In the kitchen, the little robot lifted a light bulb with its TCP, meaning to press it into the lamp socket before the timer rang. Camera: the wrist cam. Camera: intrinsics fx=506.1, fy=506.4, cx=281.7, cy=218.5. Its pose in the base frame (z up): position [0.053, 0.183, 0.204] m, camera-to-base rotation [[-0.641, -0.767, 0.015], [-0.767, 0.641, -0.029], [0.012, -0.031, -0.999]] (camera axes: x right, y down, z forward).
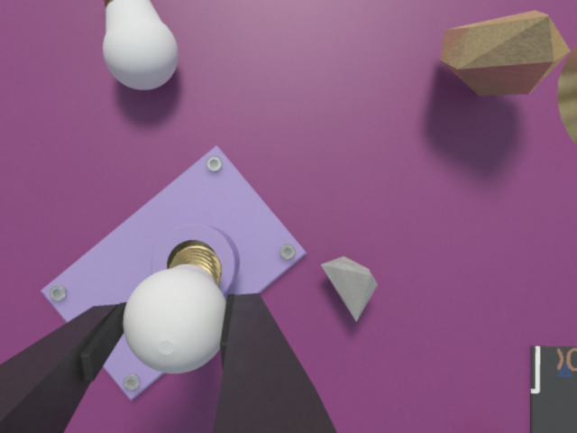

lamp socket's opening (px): (192, 265)
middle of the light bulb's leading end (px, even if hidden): (197, 268)
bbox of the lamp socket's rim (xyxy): [166, 239, 218, 291]
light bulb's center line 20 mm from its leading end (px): (186, 294)
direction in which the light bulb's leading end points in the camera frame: [0.00, -0.30, 0.95]
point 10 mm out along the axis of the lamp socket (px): (187, 267)
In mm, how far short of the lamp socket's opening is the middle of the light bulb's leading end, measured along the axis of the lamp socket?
Unclear when looking along the axis: roughly 0 to 17 mm. A look from the side would help.
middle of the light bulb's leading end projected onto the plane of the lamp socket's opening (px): (200, 266)
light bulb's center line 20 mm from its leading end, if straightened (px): (186, 272)
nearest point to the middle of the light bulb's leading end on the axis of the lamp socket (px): (188, 267)
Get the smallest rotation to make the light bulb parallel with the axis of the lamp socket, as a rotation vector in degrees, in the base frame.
[13, 15, 0]
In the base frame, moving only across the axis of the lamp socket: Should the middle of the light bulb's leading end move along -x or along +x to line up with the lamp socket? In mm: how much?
2.0 mm +x
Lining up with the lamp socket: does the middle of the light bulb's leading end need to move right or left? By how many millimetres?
2.8 mm left
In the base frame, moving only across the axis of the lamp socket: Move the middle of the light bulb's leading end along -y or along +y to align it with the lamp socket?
+y
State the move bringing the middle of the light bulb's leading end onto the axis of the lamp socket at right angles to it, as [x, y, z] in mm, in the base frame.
[2.0, 2.0, 0.0]
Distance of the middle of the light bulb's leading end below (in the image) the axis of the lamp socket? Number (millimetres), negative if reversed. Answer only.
0.3
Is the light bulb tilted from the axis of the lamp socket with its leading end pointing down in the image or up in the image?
up
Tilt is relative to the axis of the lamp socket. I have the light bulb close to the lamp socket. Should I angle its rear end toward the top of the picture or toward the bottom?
Top
